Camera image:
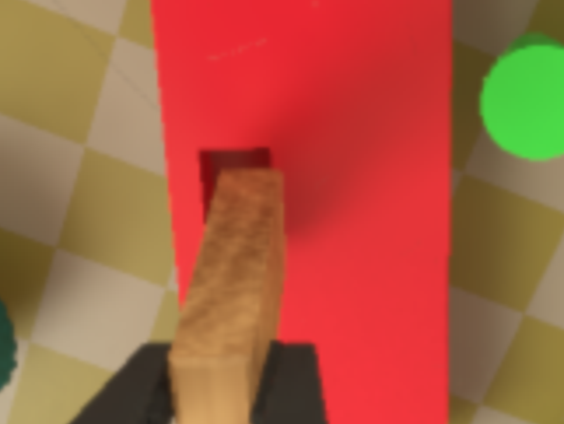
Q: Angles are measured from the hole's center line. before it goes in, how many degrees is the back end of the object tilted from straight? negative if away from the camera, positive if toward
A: -2°

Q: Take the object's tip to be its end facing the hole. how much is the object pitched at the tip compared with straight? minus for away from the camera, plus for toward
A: +2°

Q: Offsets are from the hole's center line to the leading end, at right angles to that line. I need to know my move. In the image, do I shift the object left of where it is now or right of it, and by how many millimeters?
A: Left of it, 3.2 mm

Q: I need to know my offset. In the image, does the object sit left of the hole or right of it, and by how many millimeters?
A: Right of it, 3.2 mm
